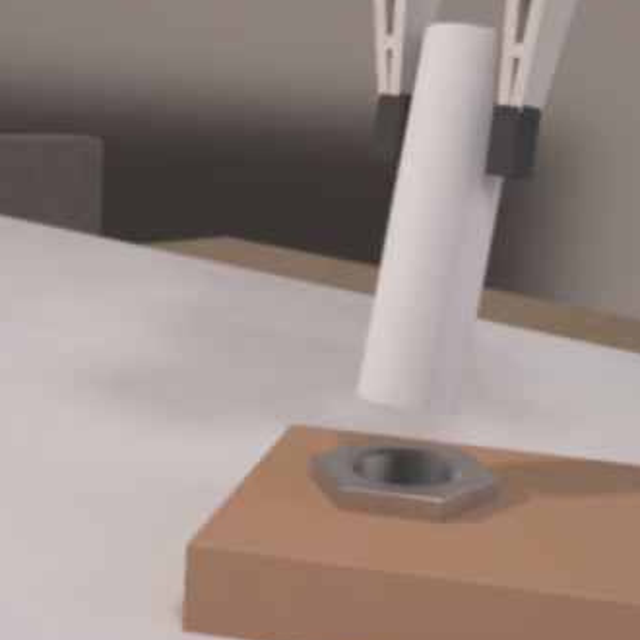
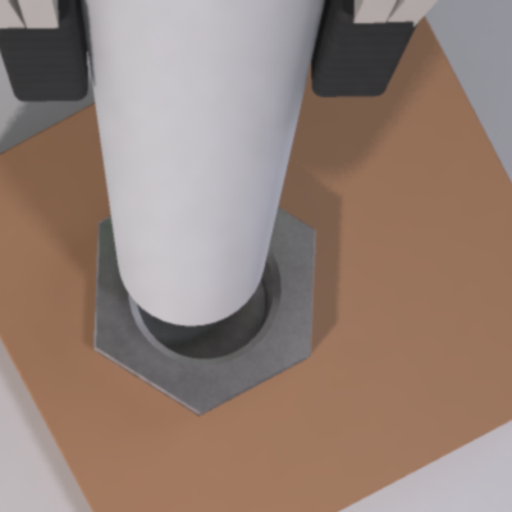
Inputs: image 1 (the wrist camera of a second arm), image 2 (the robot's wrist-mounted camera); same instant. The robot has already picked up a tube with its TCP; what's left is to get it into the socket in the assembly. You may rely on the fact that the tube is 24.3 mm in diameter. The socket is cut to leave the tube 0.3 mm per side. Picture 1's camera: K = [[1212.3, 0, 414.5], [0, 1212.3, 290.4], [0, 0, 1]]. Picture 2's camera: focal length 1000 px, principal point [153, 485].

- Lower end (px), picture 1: [407, 403]
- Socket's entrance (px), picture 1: [404, 466]
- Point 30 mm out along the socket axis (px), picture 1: [414, 341]
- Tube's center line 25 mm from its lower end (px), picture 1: [427, 300]
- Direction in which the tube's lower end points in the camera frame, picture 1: [-0.19, 0.98, 0.00]
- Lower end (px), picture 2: [191, 255]
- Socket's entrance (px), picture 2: [204, 288]
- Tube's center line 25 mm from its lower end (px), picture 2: [194, 183]
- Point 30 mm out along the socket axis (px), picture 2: [213, 255]
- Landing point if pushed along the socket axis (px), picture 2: [188, 271]
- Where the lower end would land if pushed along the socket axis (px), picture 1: [403, 460]

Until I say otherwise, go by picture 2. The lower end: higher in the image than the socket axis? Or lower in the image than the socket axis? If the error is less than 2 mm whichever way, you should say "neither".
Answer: Higher

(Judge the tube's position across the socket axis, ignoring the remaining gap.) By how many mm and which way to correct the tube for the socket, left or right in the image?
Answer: 2.8 mm right

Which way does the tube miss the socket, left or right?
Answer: left

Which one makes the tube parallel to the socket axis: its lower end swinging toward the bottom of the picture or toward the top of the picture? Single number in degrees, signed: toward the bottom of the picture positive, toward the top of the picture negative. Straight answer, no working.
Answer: -12

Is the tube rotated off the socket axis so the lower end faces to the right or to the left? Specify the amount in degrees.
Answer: 1° right

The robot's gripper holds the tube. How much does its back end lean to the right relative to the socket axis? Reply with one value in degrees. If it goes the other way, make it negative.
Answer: -1

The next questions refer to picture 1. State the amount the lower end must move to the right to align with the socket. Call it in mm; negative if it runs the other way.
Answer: +0.5

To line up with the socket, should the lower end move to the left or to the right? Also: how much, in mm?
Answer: 0.5 mm right
